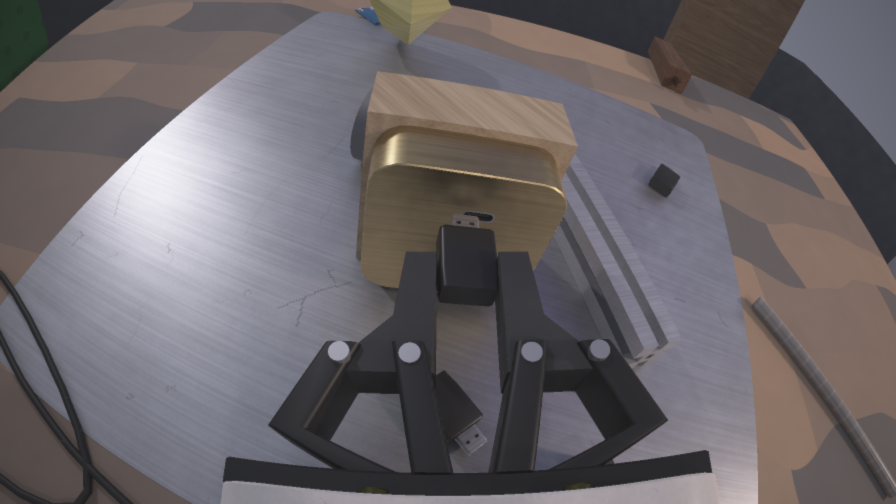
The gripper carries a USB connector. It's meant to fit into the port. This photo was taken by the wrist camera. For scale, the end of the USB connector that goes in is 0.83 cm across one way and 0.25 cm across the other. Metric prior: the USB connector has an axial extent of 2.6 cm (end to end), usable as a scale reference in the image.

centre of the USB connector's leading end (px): (463, 217)
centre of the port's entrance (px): (478, 216)
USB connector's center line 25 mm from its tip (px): (468, 291)
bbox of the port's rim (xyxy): [463, 211, 493, 221]
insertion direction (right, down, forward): [-0.01, -0.77, 0.63]
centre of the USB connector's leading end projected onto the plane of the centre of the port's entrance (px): (463, 209)
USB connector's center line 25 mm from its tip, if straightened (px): (466, 291)
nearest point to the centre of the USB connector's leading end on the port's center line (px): (478, 224)
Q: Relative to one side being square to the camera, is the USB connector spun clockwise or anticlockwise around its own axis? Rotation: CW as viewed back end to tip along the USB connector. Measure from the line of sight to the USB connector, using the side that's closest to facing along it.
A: clockwise
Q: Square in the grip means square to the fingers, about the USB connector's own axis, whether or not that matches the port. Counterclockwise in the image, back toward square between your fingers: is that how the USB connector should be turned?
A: Yes
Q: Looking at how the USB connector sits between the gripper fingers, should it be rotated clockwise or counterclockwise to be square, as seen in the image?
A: Counterclockwise
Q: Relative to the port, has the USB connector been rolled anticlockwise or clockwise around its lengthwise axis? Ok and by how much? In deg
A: anticlockwise, 1°
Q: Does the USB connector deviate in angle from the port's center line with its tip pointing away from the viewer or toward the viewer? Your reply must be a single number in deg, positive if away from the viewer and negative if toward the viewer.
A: 0
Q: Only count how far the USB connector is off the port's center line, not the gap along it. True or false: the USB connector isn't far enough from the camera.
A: True
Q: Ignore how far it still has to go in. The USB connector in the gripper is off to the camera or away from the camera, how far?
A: To the camera, 3.4 mm.
